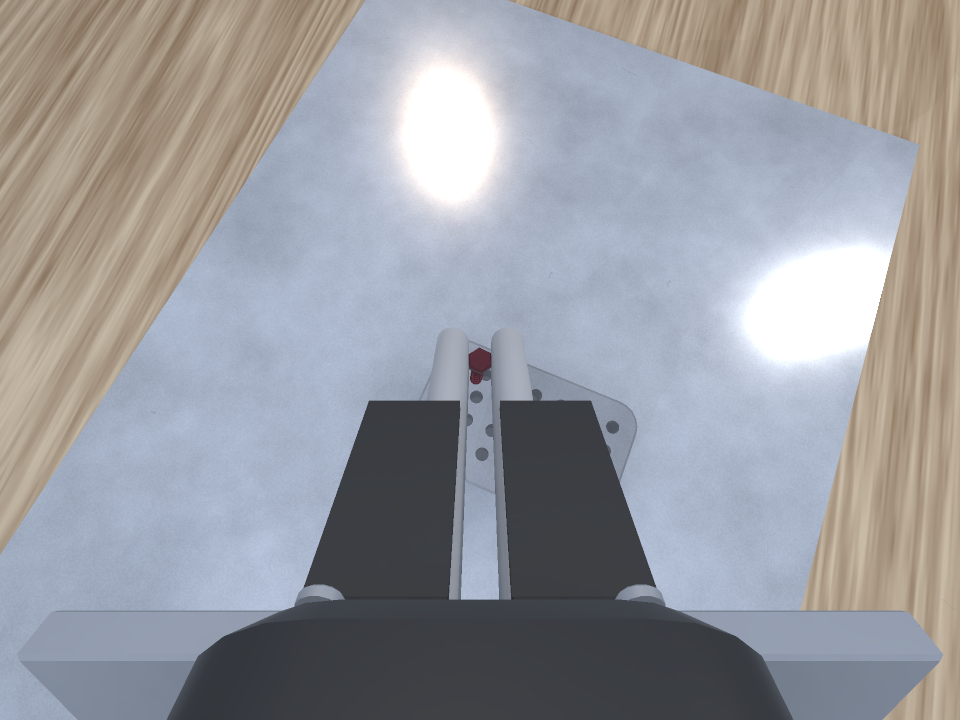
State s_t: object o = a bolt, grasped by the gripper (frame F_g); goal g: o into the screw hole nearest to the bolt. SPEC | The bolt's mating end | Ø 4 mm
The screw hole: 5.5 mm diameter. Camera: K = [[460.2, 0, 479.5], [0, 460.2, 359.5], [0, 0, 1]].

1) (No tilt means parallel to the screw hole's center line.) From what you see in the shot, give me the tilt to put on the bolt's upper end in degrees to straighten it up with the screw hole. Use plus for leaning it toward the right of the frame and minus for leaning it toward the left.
-3°

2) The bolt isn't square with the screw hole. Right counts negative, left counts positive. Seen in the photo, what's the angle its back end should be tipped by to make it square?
3°

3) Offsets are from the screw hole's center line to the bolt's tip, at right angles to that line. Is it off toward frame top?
No

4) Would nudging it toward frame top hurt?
No

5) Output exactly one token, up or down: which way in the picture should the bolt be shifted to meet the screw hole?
up
